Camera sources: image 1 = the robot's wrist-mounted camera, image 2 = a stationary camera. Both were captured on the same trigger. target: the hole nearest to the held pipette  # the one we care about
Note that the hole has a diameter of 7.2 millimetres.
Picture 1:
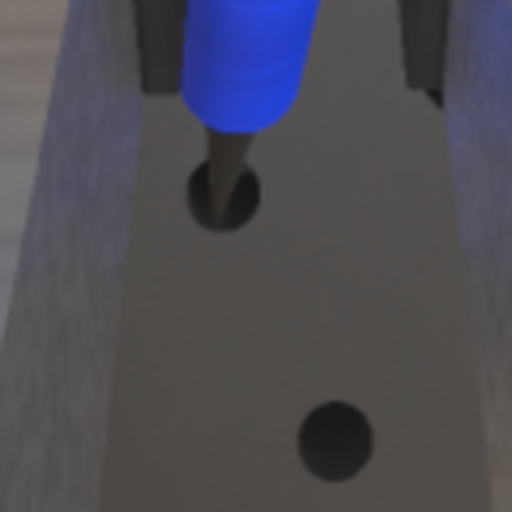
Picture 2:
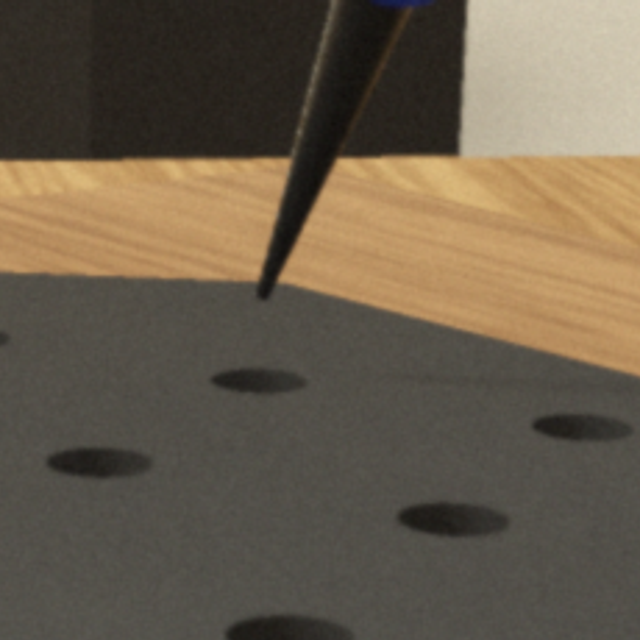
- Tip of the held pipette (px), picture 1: x=218, y=209
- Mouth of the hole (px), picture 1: x=223, y=193
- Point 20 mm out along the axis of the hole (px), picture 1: x=210, y=245
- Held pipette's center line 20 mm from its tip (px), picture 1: x=231, y=124
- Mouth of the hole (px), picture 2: x=259, y=381
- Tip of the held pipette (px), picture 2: x=262, y=295
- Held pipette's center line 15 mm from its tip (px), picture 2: x=322, y=134
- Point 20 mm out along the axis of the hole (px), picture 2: x=267, y=106
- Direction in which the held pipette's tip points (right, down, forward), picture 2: [-0.28, 0.65, 0.71]
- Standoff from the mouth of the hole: 6.4 mm
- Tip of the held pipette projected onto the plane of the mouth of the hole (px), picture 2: x=259, y=380
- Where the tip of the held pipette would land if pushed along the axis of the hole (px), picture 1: x=221, y=194

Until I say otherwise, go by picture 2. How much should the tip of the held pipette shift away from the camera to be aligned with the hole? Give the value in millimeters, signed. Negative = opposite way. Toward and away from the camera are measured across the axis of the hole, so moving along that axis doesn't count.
-0.1

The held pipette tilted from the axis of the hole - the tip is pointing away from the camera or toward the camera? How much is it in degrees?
27° away

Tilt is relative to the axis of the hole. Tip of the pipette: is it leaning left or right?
Left.
